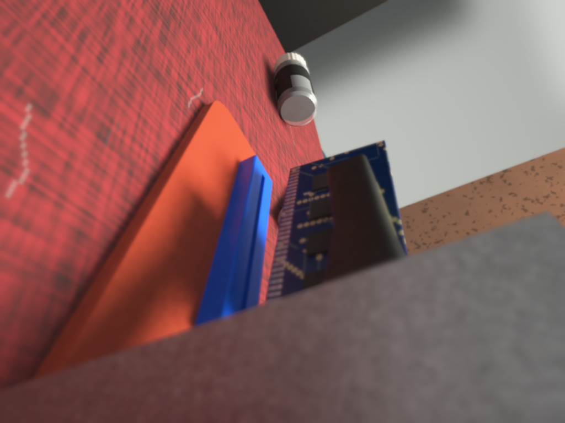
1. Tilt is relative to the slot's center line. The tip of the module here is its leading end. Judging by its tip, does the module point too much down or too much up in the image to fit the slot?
up
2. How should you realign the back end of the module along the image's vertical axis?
Tilt it up
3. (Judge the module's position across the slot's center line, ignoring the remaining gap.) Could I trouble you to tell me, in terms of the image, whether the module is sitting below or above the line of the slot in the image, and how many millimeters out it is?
Below, 3.0 mm
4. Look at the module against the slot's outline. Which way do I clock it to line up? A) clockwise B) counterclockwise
A
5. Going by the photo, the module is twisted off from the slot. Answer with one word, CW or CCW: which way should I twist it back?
CW
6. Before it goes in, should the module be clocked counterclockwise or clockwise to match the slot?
clockwise
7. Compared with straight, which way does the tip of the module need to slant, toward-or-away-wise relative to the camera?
Toward the camera
